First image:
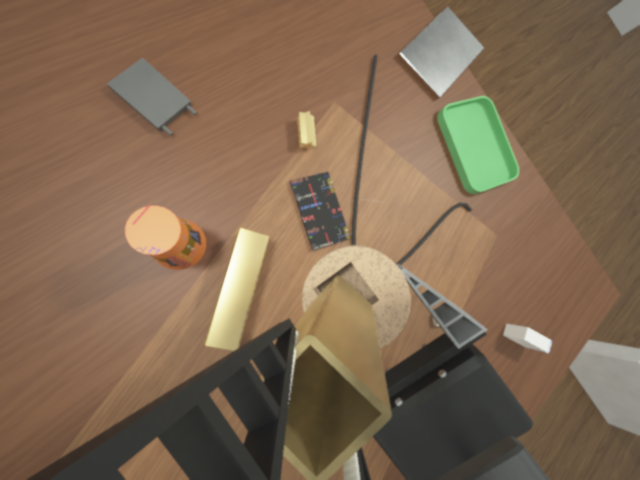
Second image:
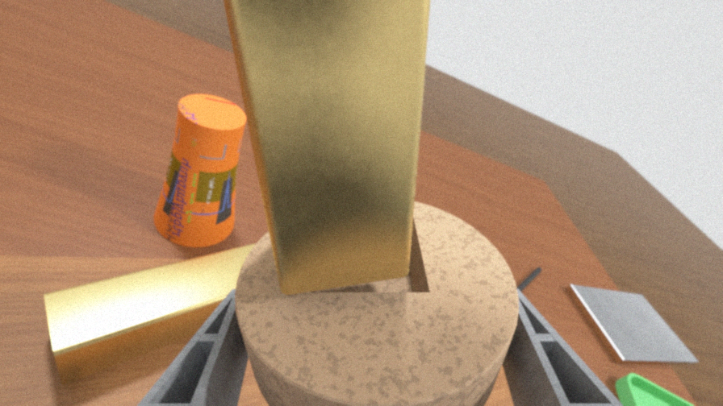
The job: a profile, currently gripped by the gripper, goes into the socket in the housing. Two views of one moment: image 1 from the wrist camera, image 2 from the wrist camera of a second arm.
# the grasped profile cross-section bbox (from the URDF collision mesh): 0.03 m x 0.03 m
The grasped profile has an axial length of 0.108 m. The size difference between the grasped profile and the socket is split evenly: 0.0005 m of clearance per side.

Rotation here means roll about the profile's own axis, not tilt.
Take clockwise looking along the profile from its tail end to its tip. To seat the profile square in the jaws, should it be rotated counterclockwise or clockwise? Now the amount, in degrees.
21.0 degrees clockwise
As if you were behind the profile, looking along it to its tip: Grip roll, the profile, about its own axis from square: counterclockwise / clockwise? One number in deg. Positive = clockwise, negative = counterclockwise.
-21.0
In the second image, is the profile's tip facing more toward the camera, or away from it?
away
